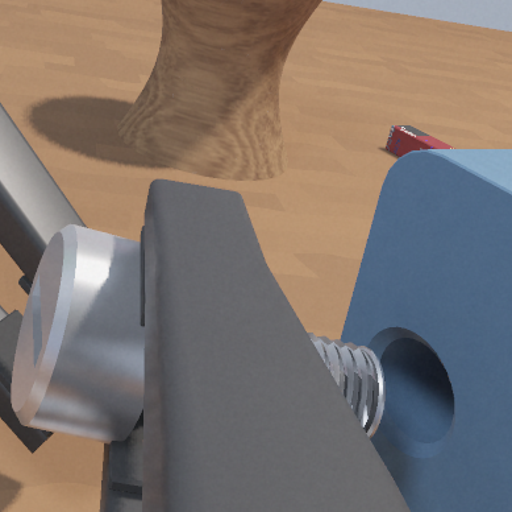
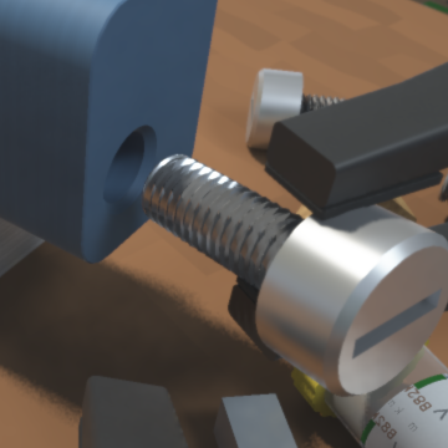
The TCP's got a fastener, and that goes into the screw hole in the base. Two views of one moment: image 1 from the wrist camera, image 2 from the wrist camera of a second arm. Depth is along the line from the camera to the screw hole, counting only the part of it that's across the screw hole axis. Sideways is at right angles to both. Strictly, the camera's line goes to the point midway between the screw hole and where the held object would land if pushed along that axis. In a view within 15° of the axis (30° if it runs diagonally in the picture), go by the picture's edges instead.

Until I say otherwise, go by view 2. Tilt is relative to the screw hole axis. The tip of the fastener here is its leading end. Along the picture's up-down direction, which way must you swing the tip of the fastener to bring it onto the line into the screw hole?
Downward

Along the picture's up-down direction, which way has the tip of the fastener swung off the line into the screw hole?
Upward

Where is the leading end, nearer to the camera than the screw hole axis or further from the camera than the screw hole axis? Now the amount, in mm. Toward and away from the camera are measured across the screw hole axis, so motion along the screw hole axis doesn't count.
0.5 mm nearer

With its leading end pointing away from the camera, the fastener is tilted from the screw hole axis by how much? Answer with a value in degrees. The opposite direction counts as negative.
21

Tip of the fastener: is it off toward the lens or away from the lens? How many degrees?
Away from the lens, 21°

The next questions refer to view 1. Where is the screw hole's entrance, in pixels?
[406, 391]

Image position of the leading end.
[361, 396]

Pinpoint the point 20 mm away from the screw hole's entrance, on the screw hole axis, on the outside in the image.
[316, 408]

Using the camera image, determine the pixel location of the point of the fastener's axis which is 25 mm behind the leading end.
[225, 363]

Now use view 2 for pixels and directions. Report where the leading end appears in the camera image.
[168, 187]

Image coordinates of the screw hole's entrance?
[130, 170]

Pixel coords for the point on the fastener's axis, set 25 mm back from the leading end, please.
[252, 237]

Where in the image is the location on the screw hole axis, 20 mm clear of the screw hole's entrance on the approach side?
[211, 205]

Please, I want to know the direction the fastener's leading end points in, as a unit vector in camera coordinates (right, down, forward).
[-0.54, -0.44, 0.72]

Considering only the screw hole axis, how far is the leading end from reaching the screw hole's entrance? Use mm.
9.9 mm

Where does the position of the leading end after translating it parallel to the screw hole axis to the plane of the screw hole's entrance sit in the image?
[129, 170]

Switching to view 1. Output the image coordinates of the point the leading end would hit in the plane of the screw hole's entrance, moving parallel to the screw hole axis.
[404, 388]

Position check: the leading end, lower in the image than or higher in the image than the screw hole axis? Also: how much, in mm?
0.5 mm higher

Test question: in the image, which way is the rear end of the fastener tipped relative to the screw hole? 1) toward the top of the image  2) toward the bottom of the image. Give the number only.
1
